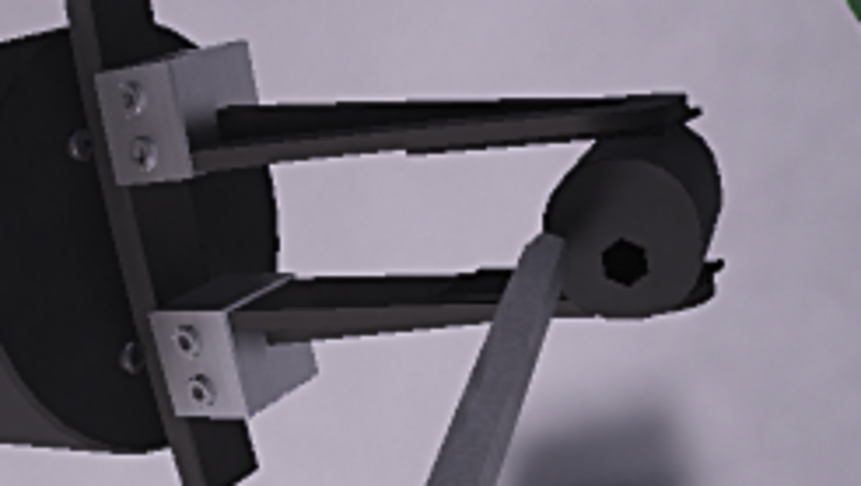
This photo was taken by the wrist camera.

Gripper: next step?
Tilt the held hex bit's tail end 9.7° toward the top of the picture, pivoting on its leading end. Twist it 2.6° clockwise, as seen from its tail end. Shift the held hex bit 8.0 mm to the right and 1.9 mm toward the bottom of the picture. Then guide it straight in.
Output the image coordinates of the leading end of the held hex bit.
(548, 252)
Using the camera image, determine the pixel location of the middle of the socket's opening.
(624, 262)
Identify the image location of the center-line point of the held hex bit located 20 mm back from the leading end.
(514, 342)
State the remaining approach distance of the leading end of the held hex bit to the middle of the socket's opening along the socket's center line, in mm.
2.8 mm
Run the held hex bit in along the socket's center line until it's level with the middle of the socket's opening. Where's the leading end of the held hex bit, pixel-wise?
(553, 245)
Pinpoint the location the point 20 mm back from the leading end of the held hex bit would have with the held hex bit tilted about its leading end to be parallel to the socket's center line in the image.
(506, 310)
